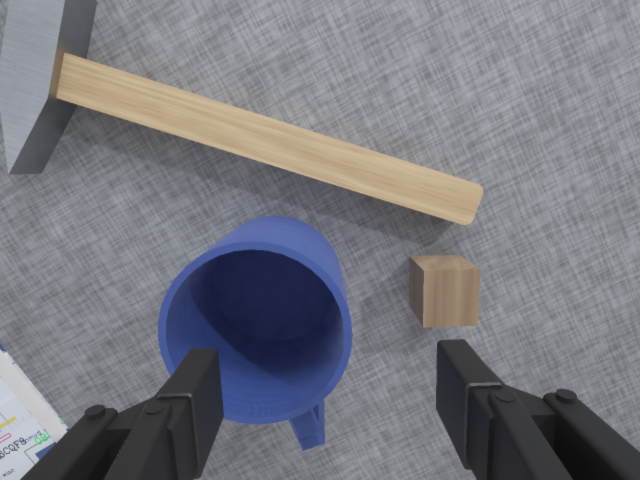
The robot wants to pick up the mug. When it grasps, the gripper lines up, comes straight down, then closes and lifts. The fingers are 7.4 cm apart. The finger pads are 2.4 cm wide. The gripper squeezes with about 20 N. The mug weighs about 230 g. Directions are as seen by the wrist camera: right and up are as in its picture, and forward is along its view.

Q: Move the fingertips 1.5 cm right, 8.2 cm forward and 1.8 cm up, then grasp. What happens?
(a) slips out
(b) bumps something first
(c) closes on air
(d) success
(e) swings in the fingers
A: d

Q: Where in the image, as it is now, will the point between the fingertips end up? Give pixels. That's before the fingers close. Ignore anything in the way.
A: [351, 295]

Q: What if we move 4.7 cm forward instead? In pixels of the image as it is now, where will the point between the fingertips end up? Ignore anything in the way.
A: [326, 344]

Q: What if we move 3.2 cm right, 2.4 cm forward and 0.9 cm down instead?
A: [407, 380]
